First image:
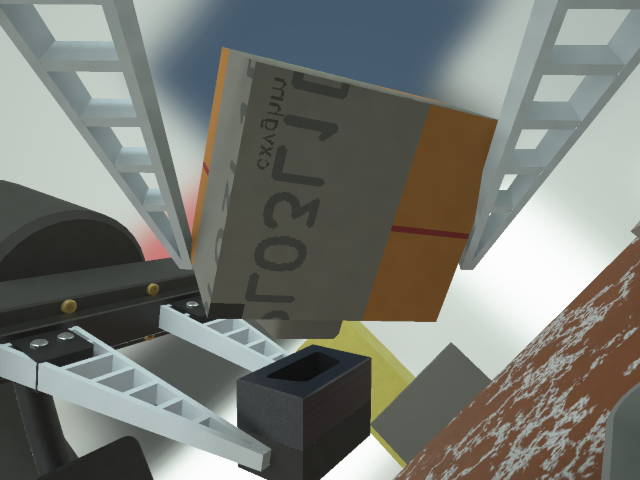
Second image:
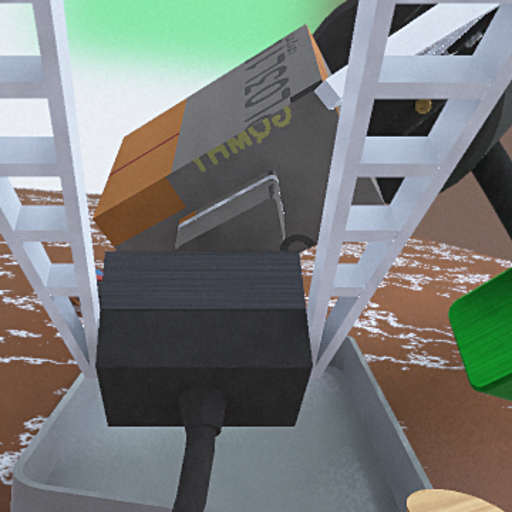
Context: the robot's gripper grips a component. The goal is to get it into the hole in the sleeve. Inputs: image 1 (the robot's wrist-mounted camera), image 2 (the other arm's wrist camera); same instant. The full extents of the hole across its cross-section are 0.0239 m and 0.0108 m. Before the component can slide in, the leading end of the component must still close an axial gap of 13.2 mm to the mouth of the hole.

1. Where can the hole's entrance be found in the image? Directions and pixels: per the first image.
(308, 367)
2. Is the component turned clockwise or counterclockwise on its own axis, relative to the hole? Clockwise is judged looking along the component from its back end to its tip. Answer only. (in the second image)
clockwise
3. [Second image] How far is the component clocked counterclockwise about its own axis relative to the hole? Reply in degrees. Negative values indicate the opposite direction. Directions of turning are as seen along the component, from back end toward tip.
-33
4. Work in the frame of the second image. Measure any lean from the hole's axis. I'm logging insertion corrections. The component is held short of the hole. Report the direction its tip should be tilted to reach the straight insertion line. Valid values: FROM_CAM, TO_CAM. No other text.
FROM_CAM
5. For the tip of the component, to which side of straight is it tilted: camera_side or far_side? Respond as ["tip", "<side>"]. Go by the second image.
["tip", "camera_side"]
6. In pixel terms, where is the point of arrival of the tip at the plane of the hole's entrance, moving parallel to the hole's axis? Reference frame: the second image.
(238, 294)
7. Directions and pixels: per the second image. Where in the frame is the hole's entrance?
(200, 286)
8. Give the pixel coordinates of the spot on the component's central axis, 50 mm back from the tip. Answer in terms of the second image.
(238, 147)
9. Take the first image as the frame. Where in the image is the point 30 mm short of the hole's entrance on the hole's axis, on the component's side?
(308, 257)
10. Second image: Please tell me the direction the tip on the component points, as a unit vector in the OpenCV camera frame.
[-0.07, 0.60, -0.79]
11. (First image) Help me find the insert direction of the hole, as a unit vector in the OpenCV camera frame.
[0.00, 0.99, 0.11]
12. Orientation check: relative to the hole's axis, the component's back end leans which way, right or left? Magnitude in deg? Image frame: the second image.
right, 3°
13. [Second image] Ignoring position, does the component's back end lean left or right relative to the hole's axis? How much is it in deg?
right, 3°
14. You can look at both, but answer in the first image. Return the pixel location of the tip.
(300, 327)
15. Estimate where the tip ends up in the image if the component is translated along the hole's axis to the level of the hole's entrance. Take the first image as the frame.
(300, 377)
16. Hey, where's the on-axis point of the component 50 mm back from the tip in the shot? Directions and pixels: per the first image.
(351, 133)
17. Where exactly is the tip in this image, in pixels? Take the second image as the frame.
(235, 241)
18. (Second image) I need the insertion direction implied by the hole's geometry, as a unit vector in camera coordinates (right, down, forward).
[0.00, 0.84, -0.55]
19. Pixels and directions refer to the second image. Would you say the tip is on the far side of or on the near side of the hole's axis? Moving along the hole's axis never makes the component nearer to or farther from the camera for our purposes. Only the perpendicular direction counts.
far side
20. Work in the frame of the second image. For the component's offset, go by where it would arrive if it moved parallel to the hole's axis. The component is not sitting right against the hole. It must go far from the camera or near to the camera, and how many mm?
Near to the camera, by 3 mm.
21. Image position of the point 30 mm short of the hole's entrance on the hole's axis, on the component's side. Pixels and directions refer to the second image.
(199, 173)
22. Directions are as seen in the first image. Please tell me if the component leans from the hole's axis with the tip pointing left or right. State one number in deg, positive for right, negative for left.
-13
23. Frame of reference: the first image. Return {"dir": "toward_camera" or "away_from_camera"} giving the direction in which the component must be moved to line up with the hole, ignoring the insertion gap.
{"dir": "away_from_camera"}
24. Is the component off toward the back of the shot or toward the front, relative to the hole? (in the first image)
Toward the front
